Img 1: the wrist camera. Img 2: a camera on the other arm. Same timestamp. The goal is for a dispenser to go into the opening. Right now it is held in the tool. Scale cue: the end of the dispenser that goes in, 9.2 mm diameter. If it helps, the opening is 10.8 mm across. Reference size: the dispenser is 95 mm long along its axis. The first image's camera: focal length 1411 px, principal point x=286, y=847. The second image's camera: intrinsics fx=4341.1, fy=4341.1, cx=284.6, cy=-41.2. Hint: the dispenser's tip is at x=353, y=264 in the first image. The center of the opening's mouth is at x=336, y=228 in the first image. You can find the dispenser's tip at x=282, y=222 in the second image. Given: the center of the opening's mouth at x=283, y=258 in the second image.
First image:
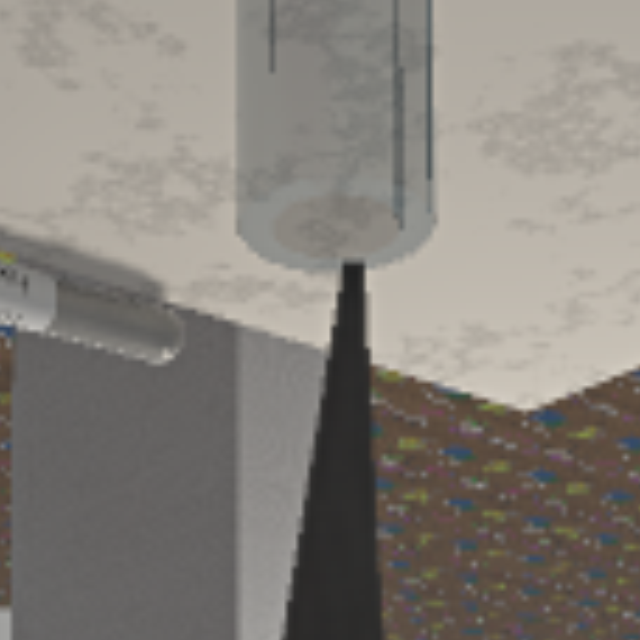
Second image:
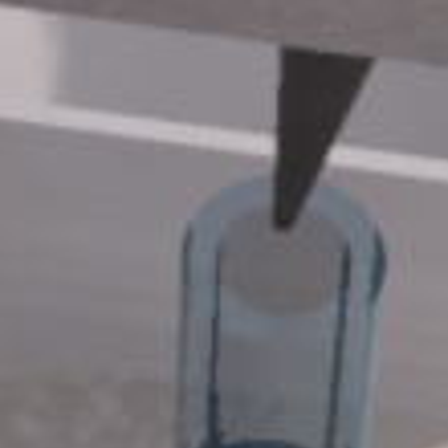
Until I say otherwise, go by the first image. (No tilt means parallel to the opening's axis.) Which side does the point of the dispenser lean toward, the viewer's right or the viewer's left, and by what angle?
The viewer's right, 4°
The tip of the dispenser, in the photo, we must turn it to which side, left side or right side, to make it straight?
left
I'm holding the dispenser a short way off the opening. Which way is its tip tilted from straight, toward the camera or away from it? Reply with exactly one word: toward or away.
toward
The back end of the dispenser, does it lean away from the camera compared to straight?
Yes
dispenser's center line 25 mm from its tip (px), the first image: x=336, y=567
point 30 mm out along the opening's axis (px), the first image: x=338, y=585
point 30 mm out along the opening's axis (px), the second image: x=300, y=34
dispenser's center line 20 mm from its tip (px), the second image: x=318, y=84
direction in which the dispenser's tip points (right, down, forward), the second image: [-0.13, 0.56, 0.81]
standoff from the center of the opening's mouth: 0.30 cm
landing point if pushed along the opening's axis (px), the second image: x=281, y=243
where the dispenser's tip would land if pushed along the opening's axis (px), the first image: x=353, y=228
